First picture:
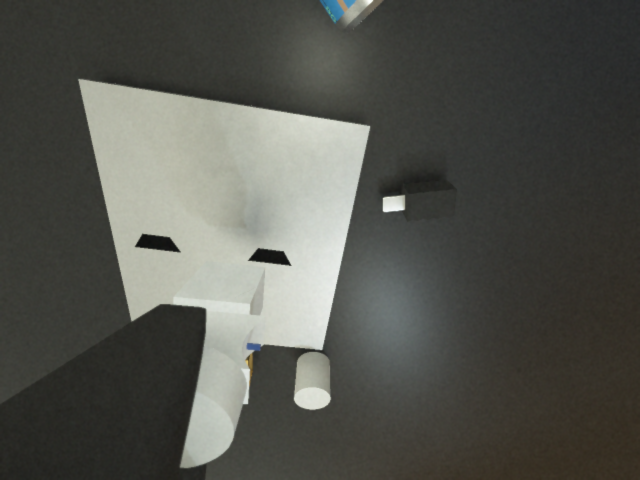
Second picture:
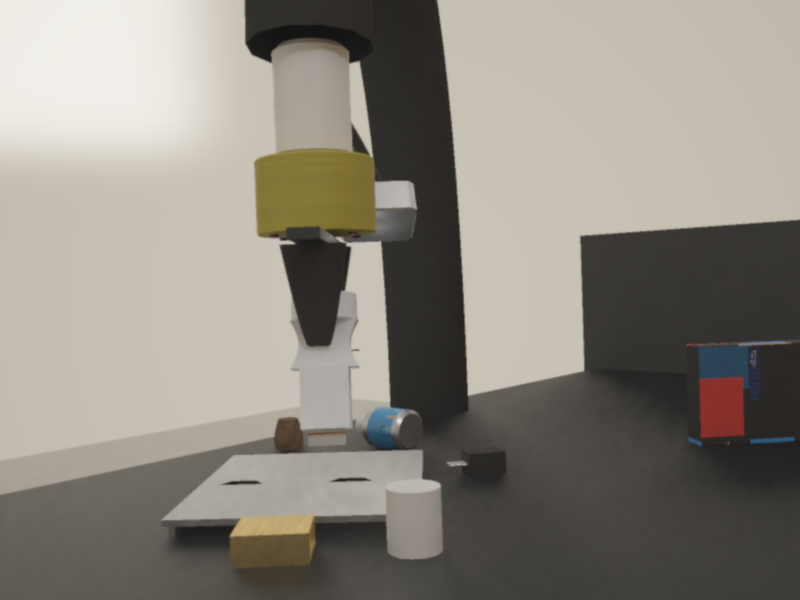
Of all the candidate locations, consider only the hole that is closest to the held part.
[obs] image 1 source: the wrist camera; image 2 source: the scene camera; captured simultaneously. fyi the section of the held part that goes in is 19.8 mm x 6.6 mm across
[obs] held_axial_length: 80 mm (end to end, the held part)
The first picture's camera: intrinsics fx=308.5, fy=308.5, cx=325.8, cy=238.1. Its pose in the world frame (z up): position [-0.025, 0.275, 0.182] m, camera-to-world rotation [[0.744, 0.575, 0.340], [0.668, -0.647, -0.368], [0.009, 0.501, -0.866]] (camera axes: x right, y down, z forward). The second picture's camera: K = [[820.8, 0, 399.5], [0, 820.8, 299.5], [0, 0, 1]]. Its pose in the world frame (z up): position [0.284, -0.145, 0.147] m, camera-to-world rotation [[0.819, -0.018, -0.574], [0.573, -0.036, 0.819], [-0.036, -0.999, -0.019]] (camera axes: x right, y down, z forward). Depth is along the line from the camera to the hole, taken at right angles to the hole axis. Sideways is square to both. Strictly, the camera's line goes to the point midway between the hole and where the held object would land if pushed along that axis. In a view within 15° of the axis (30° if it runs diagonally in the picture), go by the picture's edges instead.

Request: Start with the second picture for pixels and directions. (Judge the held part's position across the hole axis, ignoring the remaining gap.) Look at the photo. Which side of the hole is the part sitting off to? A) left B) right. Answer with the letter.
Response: A

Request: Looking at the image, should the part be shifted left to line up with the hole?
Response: No

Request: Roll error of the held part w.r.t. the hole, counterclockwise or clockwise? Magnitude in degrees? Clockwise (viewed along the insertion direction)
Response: 2° counterclockwise

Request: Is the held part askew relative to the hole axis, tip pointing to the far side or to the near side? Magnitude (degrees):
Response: 12° to the near side

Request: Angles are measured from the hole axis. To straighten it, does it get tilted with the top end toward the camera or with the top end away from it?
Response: Top toward
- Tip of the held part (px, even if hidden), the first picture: [240, 276]
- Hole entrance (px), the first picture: [270, 256]
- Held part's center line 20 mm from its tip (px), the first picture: [228, 297]
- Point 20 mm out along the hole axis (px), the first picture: [264, 280]
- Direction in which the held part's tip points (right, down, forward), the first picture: [-0.02, -0.30, 0.95]
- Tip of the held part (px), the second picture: [327, 445]
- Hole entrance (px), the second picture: [351, 479]
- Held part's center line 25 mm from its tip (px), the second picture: [326, 397]
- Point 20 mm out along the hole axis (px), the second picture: [349, 441]
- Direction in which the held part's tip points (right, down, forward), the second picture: [0.04, 0.98, -0.20]
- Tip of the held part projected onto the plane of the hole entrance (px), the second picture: [329, 480]
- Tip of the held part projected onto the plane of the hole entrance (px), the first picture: [248, 255]

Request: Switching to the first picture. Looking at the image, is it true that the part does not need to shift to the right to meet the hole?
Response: No

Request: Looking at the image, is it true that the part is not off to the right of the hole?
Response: Yes
